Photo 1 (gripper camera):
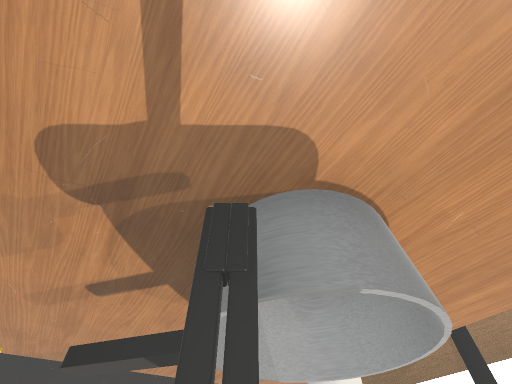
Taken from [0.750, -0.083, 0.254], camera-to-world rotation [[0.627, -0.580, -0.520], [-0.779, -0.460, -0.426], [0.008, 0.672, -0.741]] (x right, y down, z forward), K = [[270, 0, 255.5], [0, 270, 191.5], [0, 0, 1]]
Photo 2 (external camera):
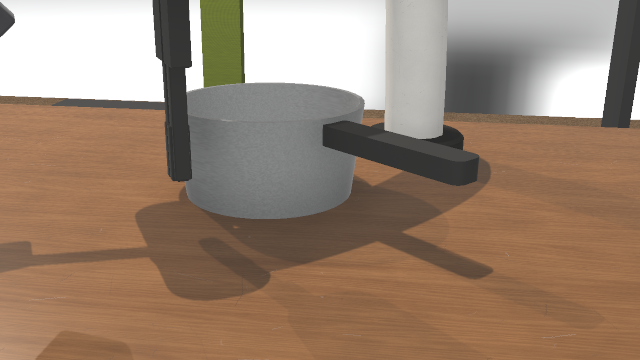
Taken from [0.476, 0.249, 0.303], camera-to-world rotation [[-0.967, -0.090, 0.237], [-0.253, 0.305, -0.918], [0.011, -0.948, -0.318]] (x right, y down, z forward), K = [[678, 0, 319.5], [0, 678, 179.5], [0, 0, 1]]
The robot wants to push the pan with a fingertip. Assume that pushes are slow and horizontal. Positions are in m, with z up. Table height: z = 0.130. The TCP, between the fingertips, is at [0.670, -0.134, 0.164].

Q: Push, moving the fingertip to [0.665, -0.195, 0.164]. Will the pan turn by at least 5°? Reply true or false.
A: true

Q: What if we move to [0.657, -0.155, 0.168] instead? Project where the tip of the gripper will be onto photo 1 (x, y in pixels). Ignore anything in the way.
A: [250, 246]

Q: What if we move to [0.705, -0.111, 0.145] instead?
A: [238, 112]
